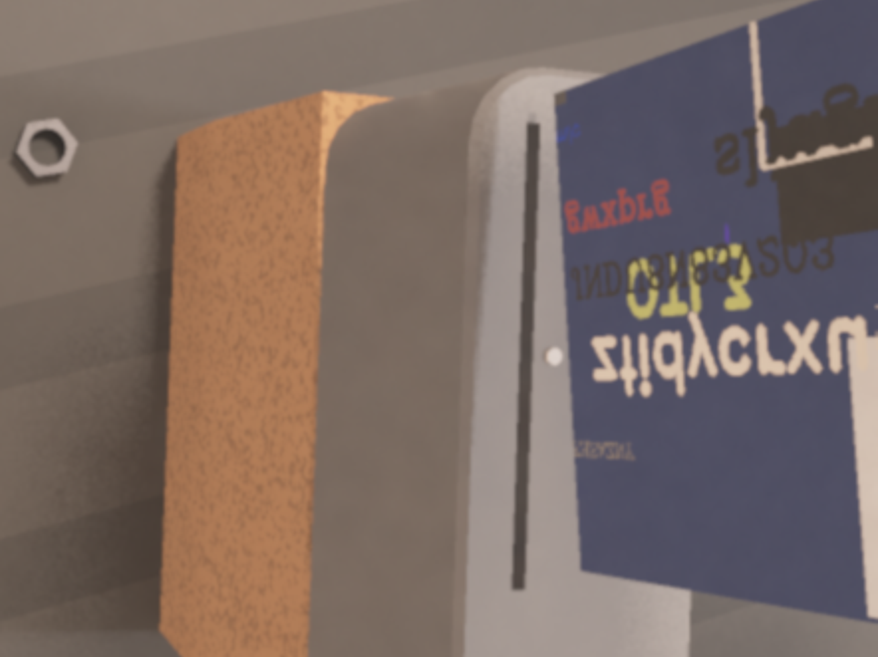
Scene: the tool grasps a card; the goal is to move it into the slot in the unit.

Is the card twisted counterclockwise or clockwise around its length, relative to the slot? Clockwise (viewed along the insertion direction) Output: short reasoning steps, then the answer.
Across its tip, its midline runs from (556, 106) to (582, 558)
Matched to the slot, that would run from (563, 106) to (574, 558)
So it's rolled about 2° counterclockwise
Answer: counterclockwise

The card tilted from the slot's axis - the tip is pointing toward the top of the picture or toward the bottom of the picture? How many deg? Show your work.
Tip at (569, 329)
30 mm back along its center line: (761, 311)
If it were straight, that would be at (764, 341)
The difference has a component of 29.9 px toward the top of the picture
At about 10.72 px/mm, that's 29.9 / 10.72 = 2.8 mm
Its rear end leans asin(2.8 / 30) = 5° that way, so its tip points toward the bottom of the picture
Answer: 5° down

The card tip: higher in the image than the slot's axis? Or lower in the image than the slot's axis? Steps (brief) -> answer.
Tip at (569, 329), slot at (526, 355)
Gap along the axis ≈ 7.0 mm
Pushed straight in, it lands at (533, 326)
Its miss has a component of 29.5 px toward the top of the picture
Scale that way ≈ 8.49 px/mm
Offset = 29.5 / 8.49 = 3.5 mm
Answer: higher
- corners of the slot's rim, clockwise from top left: (526, 125), (540, 126), (525, 586), (511, 586)
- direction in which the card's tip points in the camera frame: [-0.37, 0.09, 0.92]
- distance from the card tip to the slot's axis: 3.5 mm
